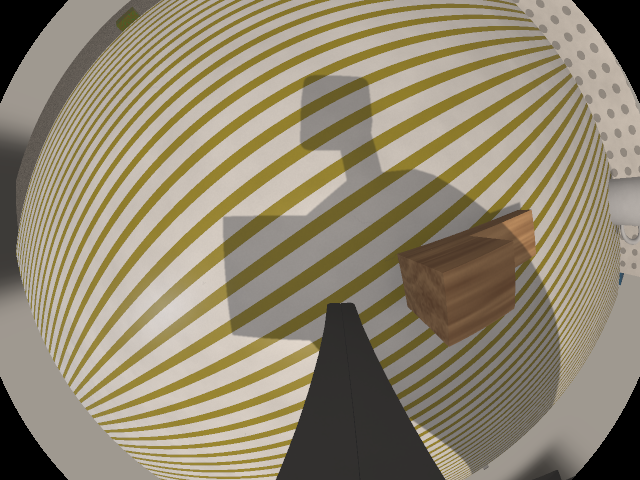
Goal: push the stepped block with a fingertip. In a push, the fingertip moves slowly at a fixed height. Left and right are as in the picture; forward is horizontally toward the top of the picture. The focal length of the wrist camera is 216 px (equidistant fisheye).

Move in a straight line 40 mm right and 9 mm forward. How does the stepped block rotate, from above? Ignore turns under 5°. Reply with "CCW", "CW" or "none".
none

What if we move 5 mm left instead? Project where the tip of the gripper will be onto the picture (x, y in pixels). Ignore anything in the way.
[330, 305]

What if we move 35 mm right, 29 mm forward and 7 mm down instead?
[409, 241]

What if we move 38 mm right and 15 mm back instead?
[412, 327]
